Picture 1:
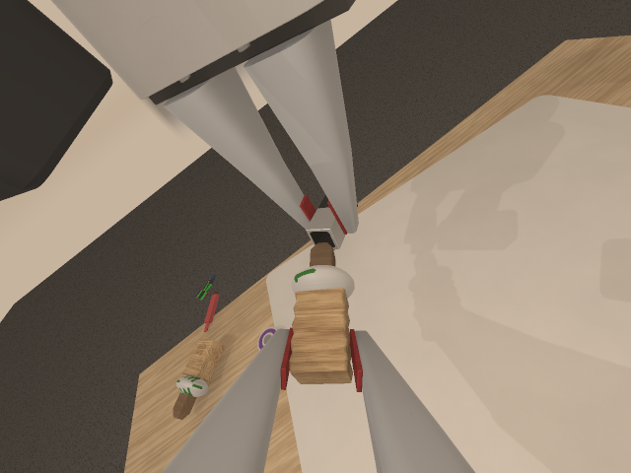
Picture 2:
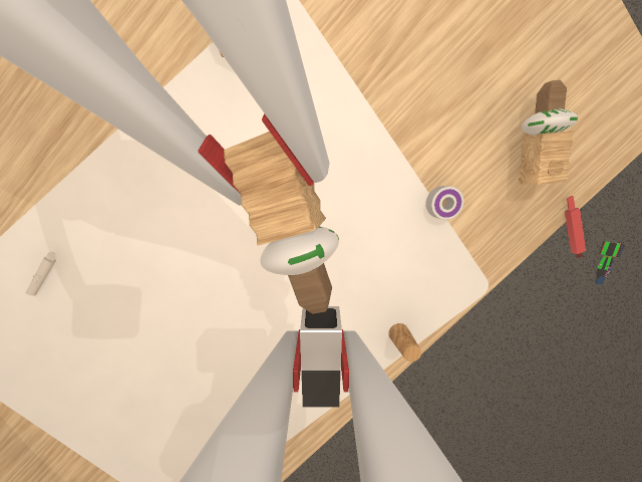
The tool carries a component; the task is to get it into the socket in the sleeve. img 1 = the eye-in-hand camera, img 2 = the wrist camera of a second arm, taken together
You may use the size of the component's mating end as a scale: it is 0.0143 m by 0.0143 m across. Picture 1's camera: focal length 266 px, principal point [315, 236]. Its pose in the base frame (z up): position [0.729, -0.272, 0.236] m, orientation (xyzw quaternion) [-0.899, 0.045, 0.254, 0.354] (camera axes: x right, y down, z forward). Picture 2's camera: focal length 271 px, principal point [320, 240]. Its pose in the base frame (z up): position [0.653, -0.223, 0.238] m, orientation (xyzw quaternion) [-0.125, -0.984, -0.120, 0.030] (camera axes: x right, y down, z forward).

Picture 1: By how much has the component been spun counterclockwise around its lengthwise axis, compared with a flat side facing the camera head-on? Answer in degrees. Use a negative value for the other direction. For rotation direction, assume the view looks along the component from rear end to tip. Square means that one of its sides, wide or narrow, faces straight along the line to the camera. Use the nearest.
11
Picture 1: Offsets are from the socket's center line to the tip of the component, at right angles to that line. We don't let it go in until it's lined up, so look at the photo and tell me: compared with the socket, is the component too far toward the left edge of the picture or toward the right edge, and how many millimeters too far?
Toward the right edge, 2.4 mm
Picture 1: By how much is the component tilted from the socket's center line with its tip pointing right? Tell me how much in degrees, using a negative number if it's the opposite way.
-19
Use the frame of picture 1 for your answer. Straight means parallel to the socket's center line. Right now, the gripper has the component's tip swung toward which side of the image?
Left
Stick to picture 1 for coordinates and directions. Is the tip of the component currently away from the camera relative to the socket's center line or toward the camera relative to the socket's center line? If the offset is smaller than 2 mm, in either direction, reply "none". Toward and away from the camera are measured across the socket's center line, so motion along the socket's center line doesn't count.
away
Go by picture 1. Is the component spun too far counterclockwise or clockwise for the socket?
Clockwise
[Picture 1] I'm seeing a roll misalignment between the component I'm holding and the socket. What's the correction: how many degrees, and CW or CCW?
11° CCW
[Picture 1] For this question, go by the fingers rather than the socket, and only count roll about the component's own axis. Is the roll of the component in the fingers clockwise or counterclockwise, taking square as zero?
counterclockwise
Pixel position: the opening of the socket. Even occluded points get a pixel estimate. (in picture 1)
[322, 239]
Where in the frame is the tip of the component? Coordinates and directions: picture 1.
[323, 246]
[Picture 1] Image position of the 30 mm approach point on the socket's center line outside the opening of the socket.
[304, 275]
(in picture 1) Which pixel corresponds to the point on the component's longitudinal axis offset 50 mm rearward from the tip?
[322, 318]
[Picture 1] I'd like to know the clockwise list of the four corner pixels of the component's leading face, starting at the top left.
[316, 243], [327, 242], [329, 249], [318, 250]
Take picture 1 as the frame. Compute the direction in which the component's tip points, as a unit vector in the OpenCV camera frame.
[0.03, -0.74, 0.67]
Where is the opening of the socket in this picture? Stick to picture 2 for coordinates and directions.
[321, 317]
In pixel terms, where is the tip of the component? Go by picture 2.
[320, 308]
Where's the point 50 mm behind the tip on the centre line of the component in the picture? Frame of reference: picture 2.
[284, 207]
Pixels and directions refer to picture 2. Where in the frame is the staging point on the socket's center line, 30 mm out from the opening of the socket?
[321, 259]
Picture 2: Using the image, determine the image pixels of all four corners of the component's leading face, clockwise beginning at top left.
[315, 305], [329, 303], [326, 311], [311, 314]
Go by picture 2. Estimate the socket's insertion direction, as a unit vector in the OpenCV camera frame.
[0.00, 0.93, 0.37]
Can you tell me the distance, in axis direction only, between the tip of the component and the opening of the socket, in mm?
2.5 mm
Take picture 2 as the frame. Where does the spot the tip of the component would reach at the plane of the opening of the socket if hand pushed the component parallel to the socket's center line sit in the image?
[320, 313]
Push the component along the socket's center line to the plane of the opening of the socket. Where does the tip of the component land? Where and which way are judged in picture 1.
[324, 243]
